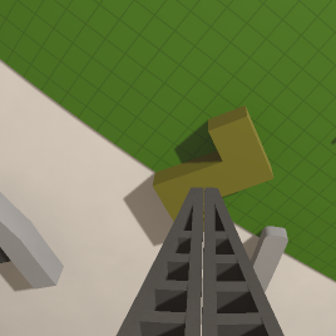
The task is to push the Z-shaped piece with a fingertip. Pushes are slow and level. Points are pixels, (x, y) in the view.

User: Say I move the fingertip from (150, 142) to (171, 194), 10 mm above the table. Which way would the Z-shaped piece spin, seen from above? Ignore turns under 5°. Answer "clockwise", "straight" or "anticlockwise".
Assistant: anticlockwise
